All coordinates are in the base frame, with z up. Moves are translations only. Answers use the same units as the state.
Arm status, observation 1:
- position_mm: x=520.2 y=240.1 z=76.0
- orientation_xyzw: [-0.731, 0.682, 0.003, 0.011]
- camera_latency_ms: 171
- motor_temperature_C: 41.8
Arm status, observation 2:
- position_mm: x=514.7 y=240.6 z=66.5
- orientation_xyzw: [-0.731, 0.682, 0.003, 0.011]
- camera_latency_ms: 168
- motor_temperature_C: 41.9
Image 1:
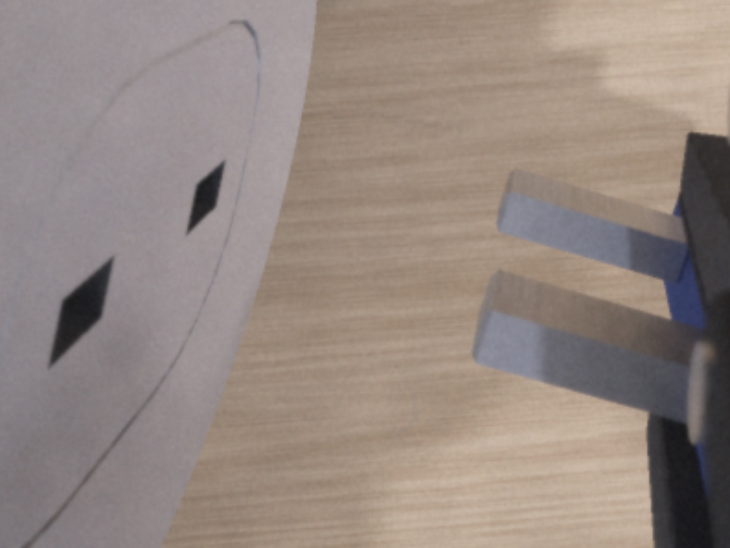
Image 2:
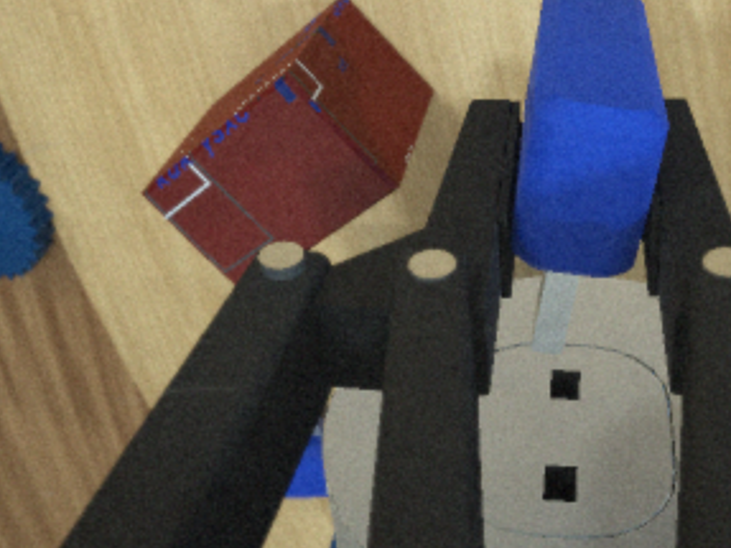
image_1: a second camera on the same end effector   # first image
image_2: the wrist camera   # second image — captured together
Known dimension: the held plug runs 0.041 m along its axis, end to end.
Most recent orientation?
[-0.731, 0.682, 0.003, 0.011]
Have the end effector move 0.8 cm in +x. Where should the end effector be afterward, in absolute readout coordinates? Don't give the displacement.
x=522.7 y=240.6 z=66.5
